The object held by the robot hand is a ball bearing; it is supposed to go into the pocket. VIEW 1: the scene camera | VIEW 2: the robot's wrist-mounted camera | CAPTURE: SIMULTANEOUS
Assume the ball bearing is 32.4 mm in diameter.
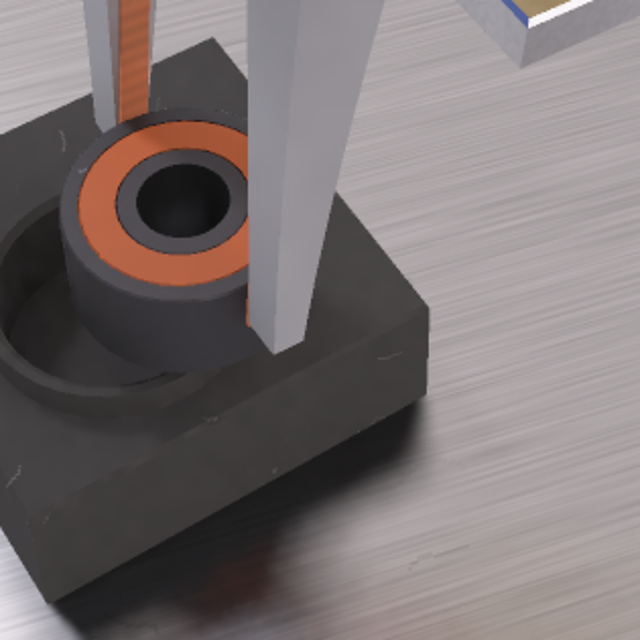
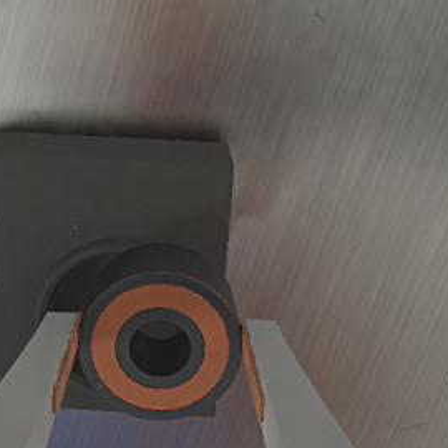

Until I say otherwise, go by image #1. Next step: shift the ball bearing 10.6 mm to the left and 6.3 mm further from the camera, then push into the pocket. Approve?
Yes. It's already straight, so go ahead.
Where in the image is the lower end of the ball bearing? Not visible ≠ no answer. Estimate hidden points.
(189, 272)
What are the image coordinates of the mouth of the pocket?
(112, 281)
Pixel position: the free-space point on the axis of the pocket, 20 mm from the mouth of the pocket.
(99, 194)
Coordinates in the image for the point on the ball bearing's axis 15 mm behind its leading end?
(183, 205)
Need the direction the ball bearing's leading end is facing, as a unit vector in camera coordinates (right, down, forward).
[-0.04, 0.65, 0.76]
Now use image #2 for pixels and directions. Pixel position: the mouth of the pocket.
(116, 324)
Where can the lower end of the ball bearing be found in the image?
(160, 313)
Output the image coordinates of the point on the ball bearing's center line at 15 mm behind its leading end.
(160, 346)
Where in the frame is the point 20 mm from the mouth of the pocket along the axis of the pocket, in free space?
(109, 368)
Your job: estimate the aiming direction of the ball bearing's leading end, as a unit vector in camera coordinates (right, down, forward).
[0.02, -0.25, 0.97]
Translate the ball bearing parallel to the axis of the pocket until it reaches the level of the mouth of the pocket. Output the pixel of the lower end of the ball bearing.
(161, 297)
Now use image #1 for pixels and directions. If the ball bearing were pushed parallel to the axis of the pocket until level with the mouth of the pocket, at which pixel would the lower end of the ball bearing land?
(193, 306)
